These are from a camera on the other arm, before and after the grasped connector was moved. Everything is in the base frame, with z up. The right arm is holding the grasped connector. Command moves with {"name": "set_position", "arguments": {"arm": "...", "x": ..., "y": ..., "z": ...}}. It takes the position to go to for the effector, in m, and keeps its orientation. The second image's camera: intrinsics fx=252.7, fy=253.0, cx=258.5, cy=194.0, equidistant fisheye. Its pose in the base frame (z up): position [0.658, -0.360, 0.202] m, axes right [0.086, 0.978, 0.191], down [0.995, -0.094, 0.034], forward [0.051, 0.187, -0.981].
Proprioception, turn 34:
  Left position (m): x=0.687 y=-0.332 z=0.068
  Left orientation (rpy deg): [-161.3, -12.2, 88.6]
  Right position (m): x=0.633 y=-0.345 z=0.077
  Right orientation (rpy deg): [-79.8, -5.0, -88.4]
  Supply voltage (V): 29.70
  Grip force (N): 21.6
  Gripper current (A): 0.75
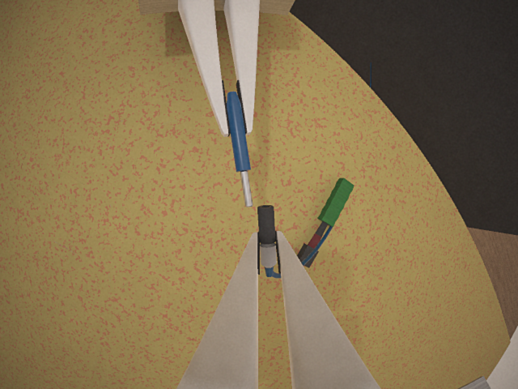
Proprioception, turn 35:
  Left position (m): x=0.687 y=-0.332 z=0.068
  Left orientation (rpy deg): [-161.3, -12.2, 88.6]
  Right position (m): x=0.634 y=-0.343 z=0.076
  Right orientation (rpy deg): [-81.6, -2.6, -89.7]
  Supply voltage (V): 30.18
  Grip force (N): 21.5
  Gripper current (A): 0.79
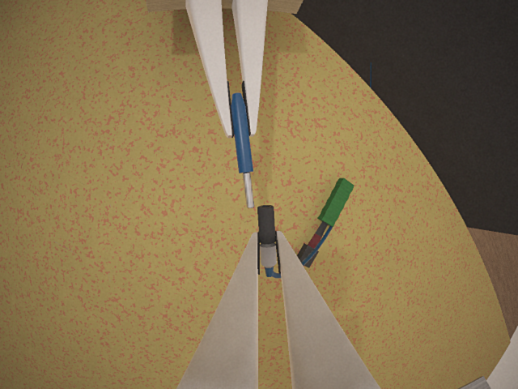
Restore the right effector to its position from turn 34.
{"name": "set_position", "arguments": {"arm": "right", "x": 0.633, "y": -0.345, "z": 0.077}}
